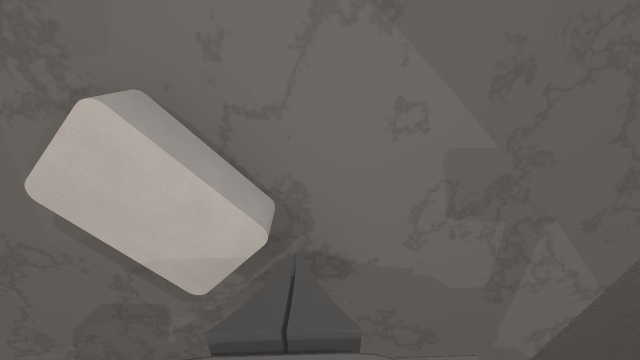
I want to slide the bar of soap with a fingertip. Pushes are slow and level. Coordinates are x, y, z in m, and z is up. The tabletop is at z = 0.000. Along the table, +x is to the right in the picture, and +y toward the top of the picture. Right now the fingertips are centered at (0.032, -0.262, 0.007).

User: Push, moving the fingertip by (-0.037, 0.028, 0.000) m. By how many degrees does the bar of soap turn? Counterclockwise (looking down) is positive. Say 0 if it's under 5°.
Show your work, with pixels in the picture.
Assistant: The push goes from (296, 264) to (212, 218).
In the picture, it goes mostly left.
The center of mass is at (168, 200). Projected to the push's height, it's at (173, 195).
The push's line passes through the center of mass.
Pushing left, through the center of mass, slides it with almost no turn.
Answer: 0
